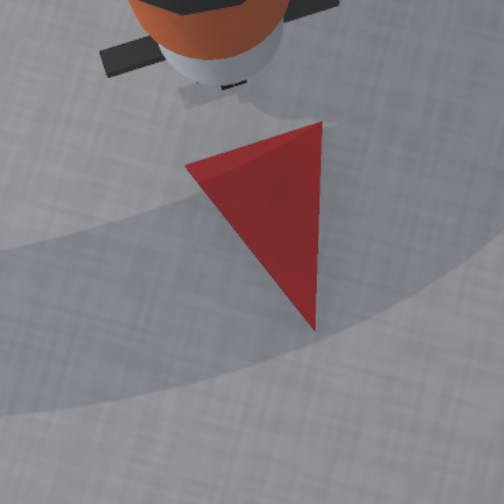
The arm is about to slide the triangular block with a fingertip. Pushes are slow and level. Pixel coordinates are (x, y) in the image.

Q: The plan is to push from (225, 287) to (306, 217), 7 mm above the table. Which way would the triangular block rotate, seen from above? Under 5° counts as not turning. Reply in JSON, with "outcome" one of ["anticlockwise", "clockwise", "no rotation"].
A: {"outcome": "anticlockwise"}
